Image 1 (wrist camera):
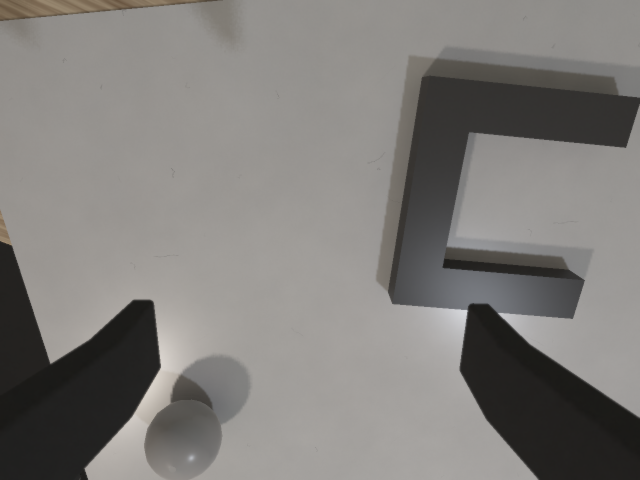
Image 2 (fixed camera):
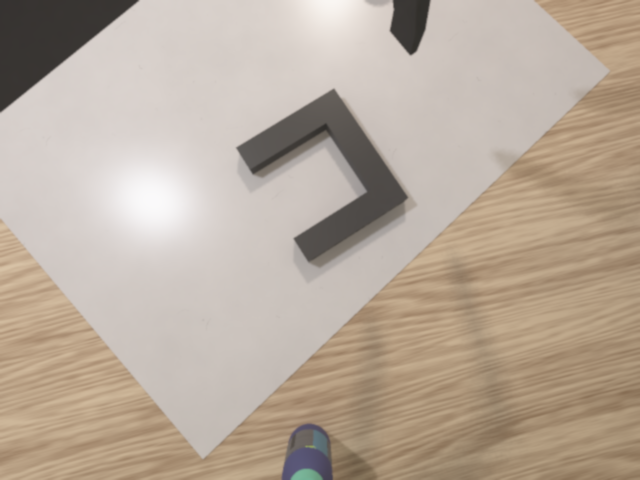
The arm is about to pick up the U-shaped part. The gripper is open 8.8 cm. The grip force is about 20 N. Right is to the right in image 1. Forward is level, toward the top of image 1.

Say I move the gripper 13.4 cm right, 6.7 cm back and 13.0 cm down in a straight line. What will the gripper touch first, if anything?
Nothing
